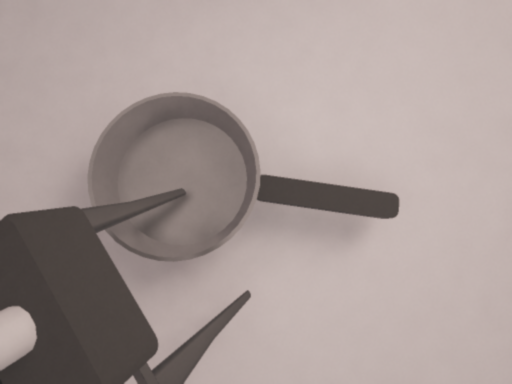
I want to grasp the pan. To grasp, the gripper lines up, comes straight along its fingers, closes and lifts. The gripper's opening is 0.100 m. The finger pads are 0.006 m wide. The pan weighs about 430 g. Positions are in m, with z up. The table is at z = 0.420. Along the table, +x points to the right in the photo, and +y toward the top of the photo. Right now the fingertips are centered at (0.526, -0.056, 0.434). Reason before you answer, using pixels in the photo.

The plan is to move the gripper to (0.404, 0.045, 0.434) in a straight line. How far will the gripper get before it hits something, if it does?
Path of the gripper's tip: (215, 241) to (85, 131)
Height above the table: 0.014 m to 0.014 m
After 0.054 m, a finger hits the pan at (200, 249).
Answer: About 0.054 m
